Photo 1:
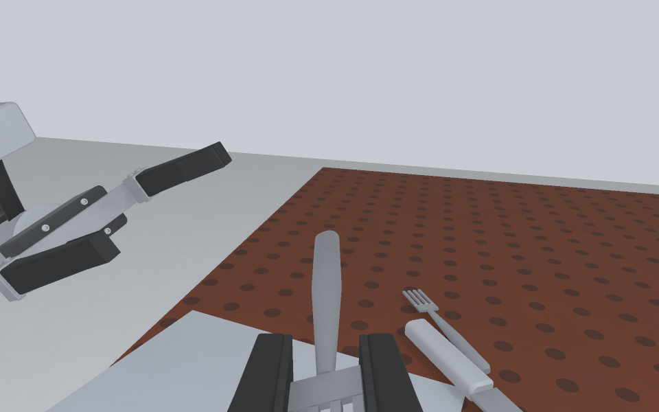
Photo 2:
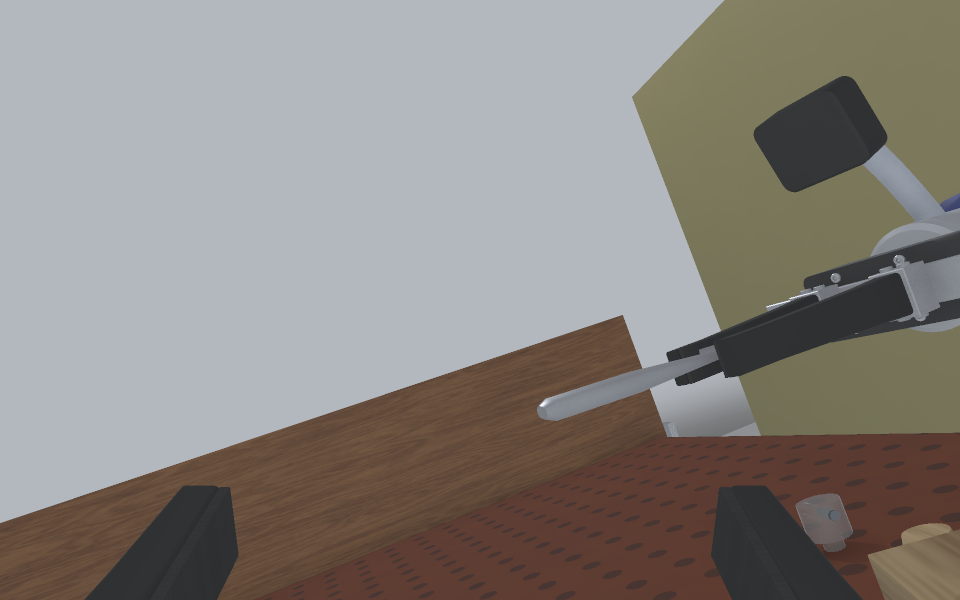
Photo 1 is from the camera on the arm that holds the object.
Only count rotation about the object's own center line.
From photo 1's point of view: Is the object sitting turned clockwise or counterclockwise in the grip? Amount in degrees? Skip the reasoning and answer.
counterclockwise, 17.4 deg
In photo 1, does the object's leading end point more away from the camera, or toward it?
away
